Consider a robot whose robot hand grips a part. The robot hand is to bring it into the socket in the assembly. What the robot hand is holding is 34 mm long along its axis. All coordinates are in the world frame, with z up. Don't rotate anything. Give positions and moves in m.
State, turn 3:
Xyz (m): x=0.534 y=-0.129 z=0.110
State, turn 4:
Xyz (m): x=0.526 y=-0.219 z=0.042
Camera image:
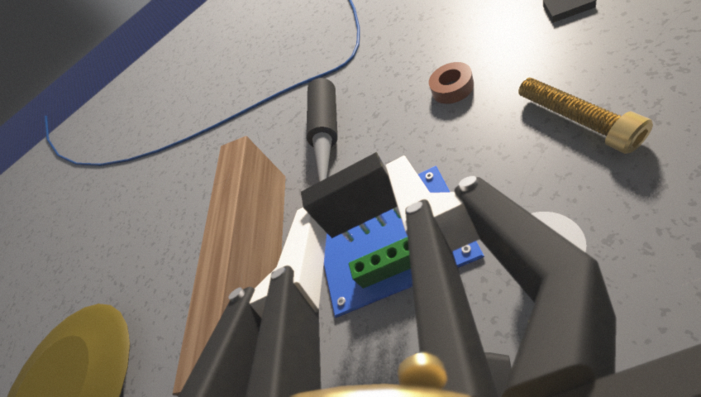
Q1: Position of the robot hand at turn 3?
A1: x=0.534 y=-0.129 z=0.110

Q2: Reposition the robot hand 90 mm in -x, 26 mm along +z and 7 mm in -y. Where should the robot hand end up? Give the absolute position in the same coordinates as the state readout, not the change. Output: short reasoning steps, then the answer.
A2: Now at x=0.526 y=-0.219 z=0.042
Move by x=-0.090 y=-0.007 z=0.026
x: 0.526 - 0.090 = 0.436
y: -0.219 - 0.007 = -0.226
z: 0.042 + 0.026 = 0.068
Answer: x=0.436 y=-0.226 z=0.068

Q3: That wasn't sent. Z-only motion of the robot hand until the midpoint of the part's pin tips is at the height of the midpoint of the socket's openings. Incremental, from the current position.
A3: x=0.000 y=0.000 z=-0.011
